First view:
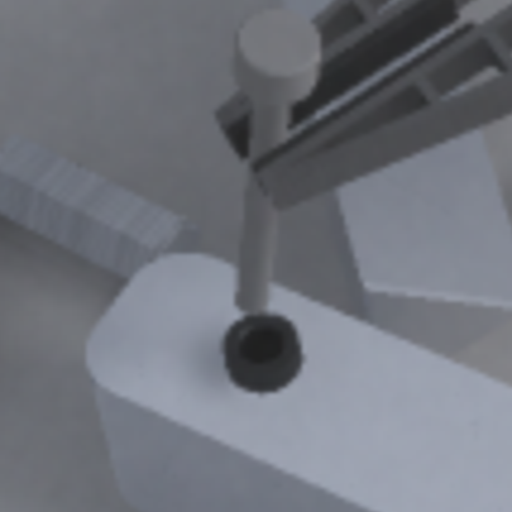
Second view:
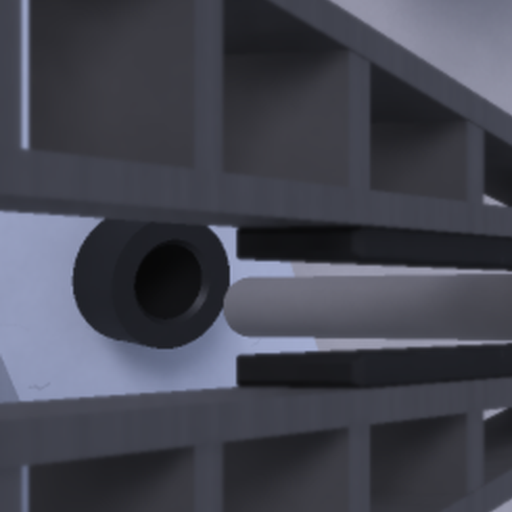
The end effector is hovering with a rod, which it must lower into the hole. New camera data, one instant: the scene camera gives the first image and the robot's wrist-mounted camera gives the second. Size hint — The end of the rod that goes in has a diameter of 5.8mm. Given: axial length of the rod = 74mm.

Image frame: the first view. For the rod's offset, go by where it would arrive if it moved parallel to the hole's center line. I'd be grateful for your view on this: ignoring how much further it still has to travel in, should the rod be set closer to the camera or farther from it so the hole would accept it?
closer
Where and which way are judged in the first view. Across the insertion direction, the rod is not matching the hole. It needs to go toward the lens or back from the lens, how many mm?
Toward the lens, 1 mm.
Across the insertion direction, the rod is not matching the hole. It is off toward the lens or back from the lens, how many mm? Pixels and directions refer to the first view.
Back from the lens, 1 mm.
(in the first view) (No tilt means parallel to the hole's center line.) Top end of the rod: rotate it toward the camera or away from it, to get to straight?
Away
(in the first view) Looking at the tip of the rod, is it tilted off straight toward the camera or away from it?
Away
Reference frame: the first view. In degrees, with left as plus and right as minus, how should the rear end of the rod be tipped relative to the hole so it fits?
+8.7°
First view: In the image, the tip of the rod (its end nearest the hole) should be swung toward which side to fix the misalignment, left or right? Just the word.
right
